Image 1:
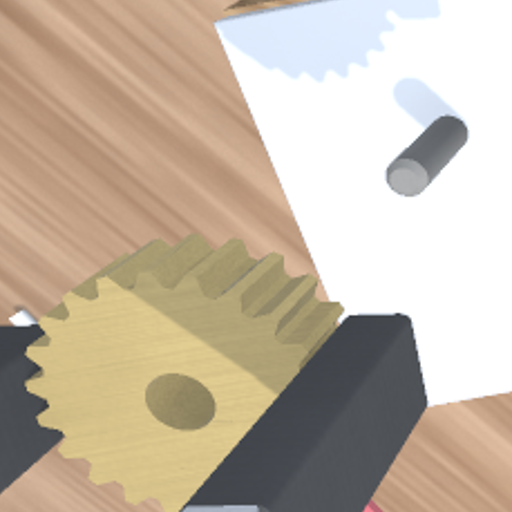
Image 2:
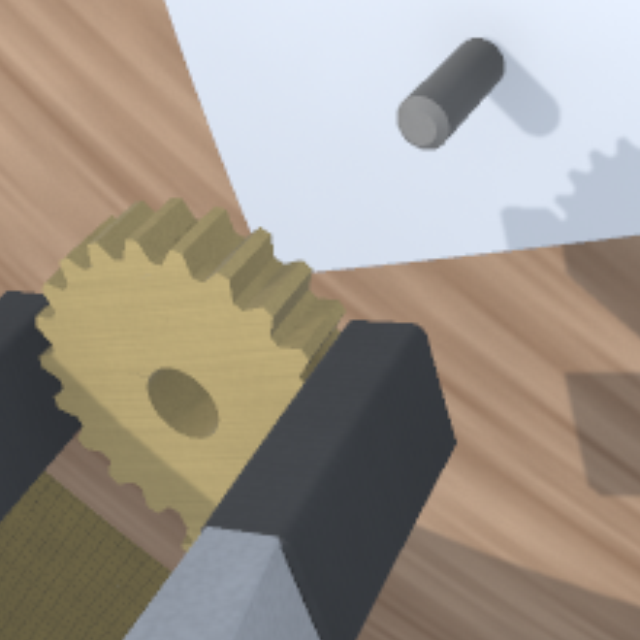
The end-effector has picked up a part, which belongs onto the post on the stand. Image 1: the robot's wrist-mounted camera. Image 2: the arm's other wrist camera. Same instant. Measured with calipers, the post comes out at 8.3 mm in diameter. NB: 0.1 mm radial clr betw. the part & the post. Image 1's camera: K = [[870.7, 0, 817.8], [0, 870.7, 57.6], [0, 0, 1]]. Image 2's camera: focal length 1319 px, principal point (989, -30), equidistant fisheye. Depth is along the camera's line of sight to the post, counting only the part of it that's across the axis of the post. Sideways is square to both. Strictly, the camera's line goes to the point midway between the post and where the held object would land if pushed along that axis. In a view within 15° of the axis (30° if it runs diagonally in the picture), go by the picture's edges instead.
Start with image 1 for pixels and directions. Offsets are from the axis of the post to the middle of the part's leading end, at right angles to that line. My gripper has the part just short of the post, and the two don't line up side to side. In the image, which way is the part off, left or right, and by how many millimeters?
Left, 0.9 mm
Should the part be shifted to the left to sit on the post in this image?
No
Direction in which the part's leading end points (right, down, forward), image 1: [-0.01, -0.31, 0.95]
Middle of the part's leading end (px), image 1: (226, 356)
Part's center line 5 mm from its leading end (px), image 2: (200, 382)
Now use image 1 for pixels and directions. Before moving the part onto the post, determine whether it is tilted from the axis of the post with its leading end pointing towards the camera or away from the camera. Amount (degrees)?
Towards, 1.0 degrees
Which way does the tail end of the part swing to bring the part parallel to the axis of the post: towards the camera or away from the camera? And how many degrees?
Towards, 1.0 degrees
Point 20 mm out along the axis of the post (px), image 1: (355, 231)
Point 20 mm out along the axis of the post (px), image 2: (358, 192)
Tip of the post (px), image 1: (403, 180)
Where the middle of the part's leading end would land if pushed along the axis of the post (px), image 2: (420, 135)
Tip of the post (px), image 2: (418, 127)
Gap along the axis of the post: 56.4 mm
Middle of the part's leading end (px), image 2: (222, 355)
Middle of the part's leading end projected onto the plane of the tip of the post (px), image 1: (402, 175)
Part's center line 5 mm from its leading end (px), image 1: (201, 381)
